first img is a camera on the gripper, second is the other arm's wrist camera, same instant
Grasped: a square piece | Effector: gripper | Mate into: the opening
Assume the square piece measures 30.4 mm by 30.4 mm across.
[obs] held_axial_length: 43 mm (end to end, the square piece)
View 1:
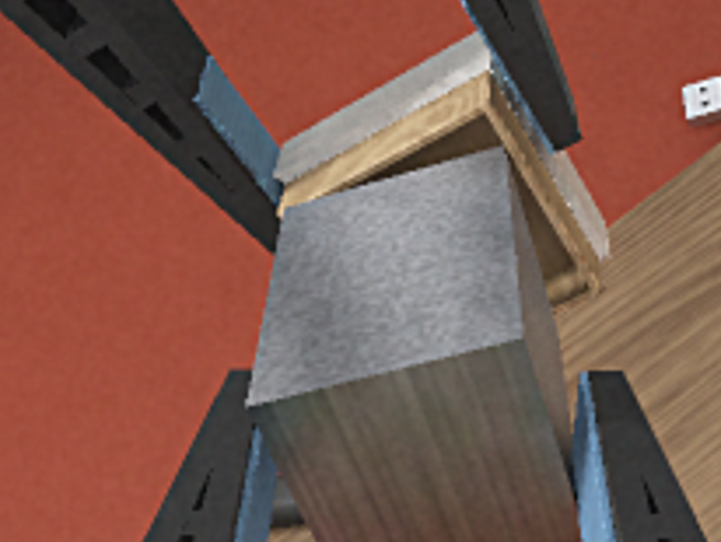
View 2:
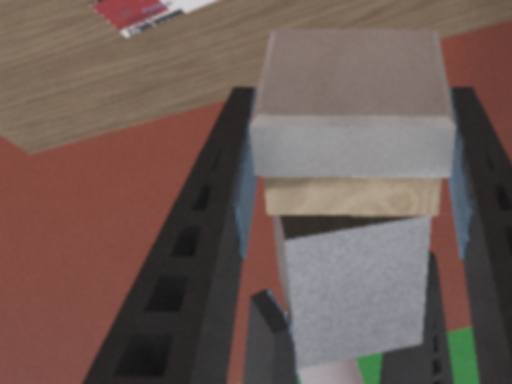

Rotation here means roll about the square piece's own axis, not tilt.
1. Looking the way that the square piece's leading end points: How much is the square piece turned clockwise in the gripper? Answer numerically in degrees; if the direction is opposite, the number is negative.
-17
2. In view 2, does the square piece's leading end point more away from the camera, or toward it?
Toward
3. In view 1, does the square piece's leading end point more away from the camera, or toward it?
Away
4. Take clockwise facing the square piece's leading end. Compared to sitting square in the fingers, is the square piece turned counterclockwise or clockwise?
Clockwise
